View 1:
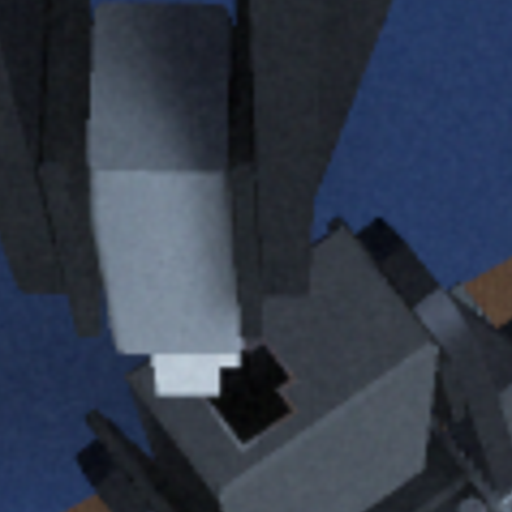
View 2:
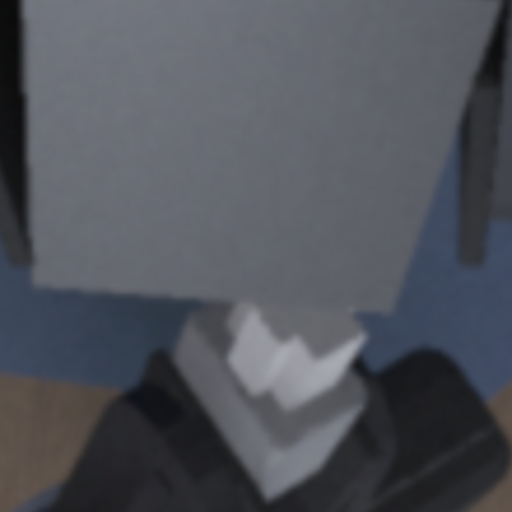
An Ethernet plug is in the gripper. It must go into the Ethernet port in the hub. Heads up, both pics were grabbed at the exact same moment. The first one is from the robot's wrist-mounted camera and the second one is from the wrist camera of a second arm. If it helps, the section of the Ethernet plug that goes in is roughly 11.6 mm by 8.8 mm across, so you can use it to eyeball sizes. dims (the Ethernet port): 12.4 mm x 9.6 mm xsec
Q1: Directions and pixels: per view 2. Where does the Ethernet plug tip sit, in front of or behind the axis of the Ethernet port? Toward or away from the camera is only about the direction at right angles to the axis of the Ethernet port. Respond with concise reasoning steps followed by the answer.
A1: View 2: tip at [309, 301], Ethernet port at [285, 213]
View 1: tip at [189, 347], Ethernet port at [237, 388]
Let g be the gap along the axis, d the offset away from view 2's camera, and s the offset to the right in view 2
s ≈ 4.2 mm
In view 2 it looks 7.9 mm out along the axis: 0.51 g - 0.86 d + 0.02 s = 7.9
In view 1 it looks 5.3 mm out along the axis: 0.36 g + 0.75 d - 0.56 s = 5.3
Solving: g = 18.0 mm, d = 1.6 mm
Answer: behind
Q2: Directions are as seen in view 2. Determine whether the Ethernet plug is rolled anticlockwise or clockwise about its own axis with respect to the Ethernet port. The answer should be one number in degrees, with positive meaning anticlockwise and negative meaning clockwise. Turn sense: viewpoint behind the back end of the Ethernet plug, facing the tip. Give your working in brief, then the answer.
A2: Across its tip, its midline runs from [277, 255] to [341, 348]
Matched to the Ethernet port, that would run from [311, 248] to [308, 355]
So it's rolled about 37° clockwise
Answer: -37
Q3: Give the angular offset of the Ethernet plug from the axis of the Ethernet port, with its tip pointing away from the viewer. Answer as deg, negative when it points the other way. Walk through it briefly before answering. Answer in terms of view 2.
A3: Tip at [309, 301]
30 mm back along its center line: [254, 402]
If it were straight, that would be at [278, 421]
The difference has a component of 12.3 px away from the viewer
At about 7.81 px/mm, that's 12.3 / 7.81 = 1.6 mm
Its back end leans asin(1.6 / 30) = 3° that way, so its tip points toward the viewer
Answer: -3
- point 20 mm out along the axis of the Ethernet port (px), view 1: [225, 323]
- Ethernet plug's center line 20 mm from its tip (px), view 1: [178, 248]
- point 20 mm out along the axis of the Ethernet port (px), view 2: [264, 313]
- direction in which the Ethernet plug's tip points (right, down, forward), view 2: [0.26, -0.17, -0.95]
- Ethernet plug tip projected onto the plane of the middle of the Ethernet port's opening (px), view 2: [333, 210]
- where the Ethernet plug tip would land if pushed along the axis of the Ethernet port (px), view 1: [203, 405]
